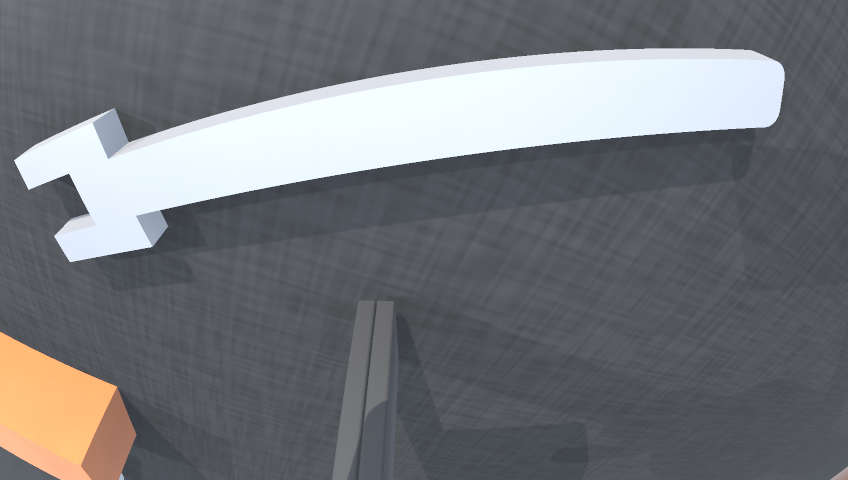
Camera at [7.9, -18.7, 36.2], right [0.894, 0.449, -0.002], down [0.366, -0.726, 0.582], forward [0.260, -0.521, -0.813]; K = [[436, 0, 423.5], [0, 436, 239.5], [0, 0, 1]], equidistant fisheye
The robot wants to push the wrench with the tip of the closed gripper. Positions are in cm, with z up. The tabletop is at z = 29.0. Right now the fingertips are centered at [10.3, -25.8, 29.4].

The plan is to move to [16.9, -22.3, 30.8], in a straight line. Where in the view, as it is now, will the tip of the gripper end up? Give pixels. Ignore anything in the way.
[698, 355]

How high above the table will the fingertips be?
1.8 cm

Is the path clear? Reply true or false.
true

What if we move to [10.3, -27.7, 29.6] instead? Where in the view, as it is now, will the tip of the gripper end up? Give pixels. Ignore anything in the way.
[350, 380]

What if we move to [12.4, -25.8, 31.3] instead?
[462, 422]

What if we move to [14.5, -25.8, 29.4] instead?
[528, 378]
